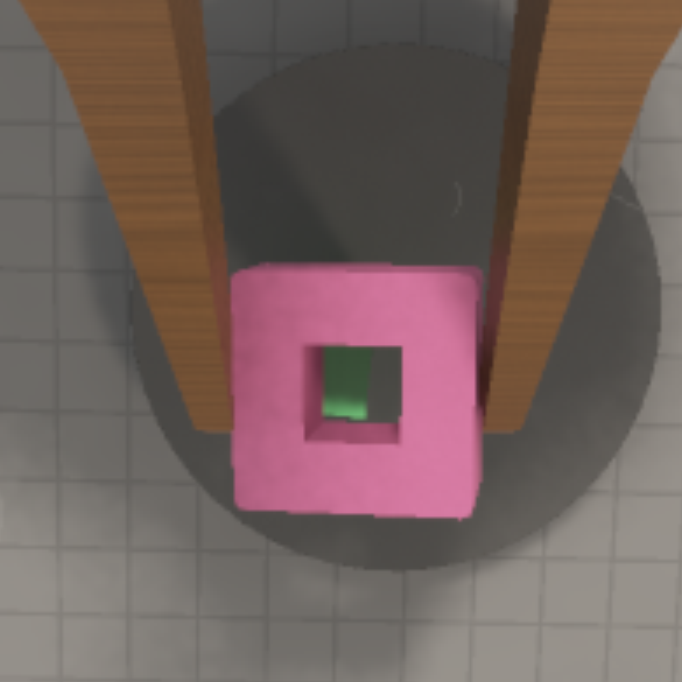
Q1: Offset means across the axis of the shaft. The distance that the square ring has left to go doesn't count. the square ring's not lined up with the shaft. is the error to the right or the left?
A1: to the right
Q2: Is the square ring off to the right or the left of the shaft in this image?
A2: The right
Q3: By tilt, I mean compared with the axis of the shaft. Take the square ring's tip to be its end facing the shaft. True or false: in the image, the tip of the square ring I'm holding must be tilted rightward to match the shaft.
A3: False
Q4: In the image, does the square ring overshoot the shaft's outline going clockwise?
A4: No.
